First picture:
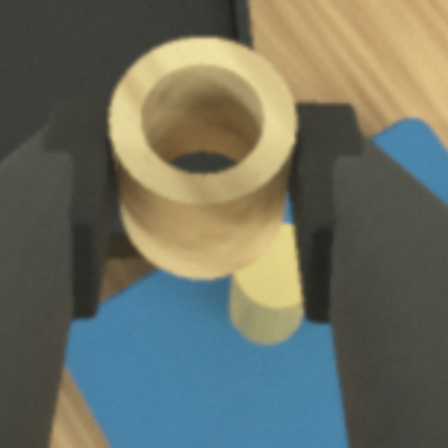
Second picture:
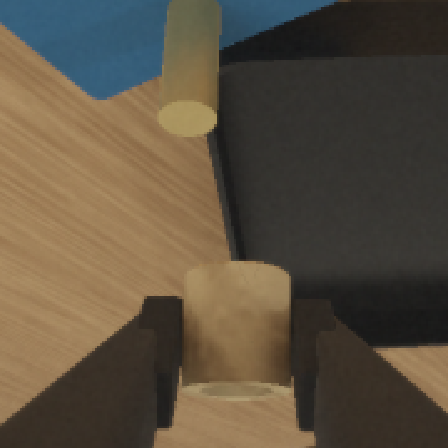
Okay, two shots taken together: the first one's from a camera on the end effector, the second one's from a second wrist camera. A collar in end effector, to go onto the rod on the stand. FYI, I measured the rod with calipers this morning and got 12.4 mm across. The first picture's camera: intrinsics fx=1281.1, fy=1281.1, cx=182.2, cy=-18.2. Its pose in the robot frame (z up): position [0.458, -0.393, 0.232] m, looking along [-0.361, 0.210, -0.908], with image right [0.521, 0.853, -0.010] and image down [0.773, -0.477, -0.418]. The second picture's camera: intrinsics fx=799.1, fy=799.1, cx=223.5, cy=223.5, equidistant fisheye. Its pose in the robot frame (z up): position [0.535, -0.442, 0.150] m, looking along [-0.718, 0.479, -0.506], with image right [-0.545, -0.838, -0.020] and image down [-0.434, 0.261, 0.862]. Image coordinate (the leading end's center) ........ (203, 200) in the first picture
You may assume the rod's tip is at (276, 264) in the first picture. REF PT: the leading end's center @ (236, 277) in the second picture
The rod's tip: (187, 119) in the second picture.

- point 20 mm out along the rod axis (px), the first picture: (285, 230)
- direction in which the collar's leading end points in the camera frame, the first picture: [0.02, 0.55, 0.84]
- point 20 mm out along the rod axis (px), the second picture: (182, 199)
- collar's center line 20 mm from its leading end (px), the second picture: (236, 384)
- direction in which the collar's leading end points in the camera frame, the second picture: [0.01, -0.93, 0.37]
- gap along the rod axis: 37.1 mm
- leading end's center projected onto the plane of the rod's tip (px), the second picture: (238, 117)
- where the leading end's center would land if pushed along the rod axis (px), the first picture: (202, 267)
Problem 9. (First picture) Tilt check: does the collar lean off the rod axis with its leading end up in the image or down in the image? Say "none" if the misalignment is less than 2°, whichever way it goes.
down
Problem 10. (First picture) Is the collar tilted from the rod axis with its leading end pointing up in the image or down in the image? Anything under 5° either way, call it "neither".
down
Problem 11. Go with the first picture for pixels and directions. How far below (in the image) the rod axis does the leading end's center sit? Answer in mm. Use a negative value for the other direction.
0.5
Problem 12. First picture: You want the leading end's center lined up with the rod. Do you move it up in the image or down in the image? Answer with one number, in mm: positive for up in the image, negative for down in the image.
0.5
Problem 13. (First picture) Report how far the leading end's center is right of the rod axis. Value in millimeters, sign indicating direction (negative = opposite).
-10.8
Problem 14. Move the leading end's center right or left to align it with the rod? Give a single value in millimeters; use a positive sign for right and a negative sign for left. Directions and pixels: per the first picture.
10.8
